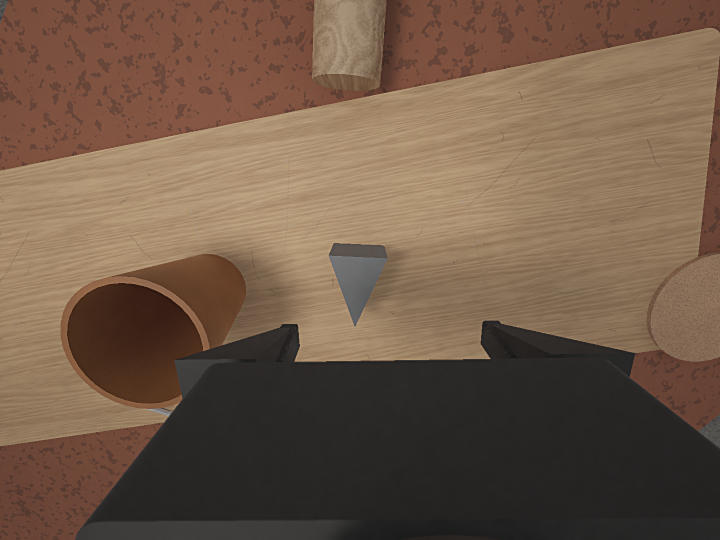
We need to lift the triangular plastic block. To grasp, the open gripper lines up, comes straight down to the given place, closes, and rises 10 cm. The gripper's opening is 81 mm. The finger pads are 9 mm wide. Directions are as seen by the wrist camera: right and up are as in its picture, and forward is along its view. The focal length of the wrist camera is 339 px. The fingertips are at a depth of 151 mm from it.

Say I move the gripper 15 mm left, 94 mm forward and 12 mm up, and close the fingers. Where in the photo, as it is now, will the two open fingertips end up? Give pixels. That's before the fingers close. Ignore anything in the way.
(301, 293) and (413, 291)

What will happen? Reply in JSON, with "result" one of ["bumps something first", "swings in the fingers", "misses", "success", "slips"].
{"result": "success"}

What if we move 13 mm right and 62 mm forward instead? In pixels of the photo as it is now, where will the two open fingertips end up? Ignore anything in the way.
(336, 316) and (465, 314)

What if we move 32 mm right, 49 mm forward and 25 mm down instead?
(368, 361) and (505, 359)
